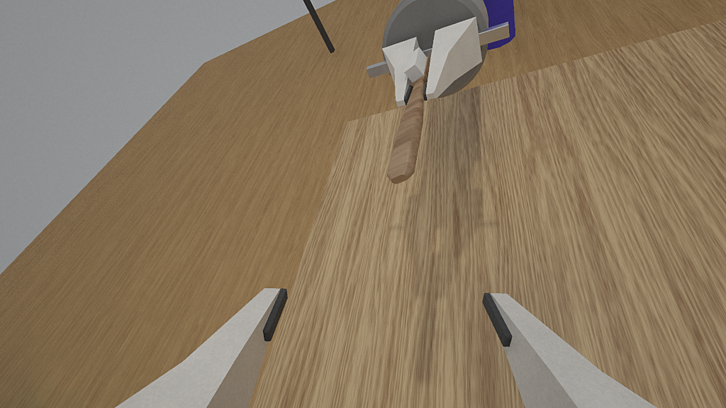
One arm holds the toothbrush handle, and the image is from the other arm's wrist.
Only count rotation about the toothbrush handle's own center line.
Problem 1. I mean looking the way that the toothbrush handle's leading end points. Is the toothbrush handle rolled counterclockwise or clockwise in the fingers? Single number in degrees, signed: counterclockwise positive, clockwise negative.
-20
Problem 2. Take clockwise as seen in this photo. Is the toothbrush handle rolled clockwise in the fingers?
no
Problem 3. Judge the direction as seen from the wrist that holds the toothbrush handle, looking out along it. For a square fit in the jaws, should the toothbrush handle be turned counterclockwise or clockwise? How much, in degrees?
20° counterclockwise
